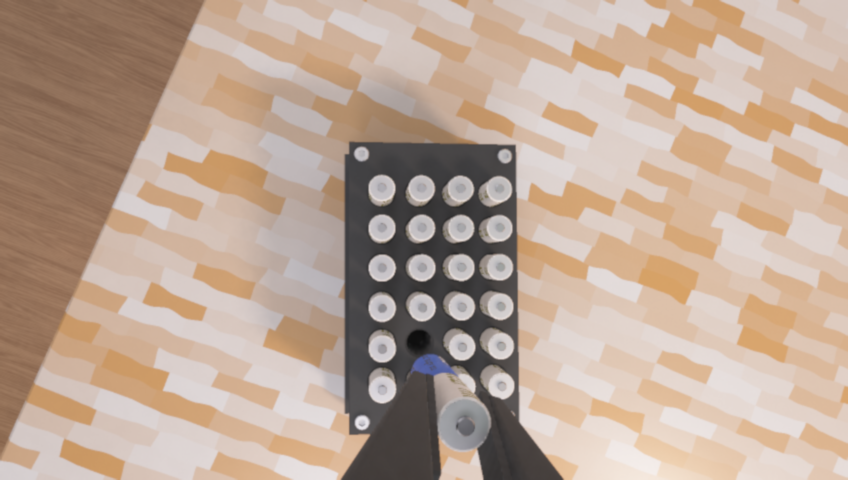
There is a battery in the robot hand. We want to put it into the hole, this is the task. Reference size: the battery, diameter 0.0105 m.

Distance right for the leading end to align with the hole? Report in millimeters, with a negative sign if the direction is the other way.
4.1
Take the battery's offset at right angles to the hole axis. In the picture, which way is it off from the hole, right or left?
left
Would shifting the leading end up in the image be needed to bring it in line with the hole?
no
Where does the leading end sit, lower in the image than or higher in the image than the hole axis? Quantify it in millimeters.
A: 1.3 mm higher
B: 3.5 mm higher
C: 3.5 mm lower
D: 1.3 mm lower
B
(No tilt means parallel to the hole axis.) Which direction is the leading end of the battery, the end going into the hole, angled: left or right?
left
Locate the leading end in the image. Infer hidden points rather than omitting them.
(429, 373)
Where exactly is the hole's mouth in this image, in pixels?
(419, 342)
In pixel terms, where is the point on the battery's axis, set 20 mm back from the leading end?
(442, 392)
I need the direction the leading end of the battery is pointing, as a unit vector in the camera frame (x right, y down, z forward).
[-0.14, 0.03, 0.99]
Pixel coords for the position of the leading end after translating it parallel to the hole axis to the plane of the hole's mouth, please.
(409, 334)
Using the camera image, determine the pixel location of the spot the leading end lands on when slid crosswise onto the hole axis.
(444, 385)
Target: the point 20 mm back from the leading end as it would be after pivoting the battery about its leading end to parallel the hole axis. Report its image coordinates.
(439, 391)
